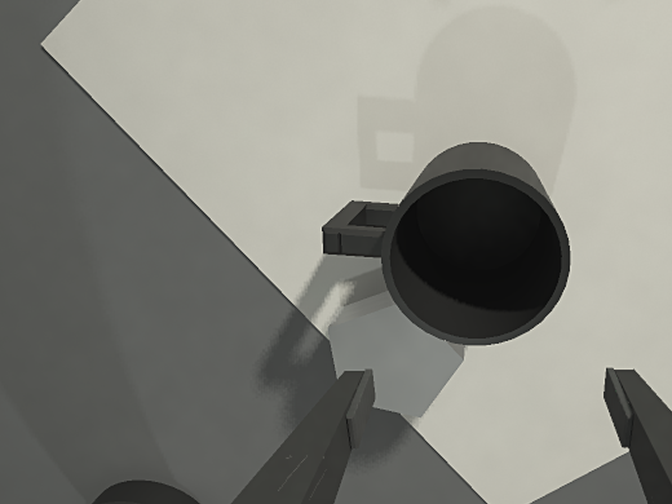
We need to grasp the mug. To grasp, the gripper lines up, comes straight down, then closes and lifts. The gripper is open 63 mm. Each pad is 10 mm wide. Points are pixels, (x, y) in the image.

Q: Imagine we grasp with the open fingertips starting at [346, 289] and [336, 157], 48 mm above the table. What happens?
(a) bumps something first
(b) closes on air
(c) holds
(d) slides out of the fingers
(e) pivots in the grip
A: c
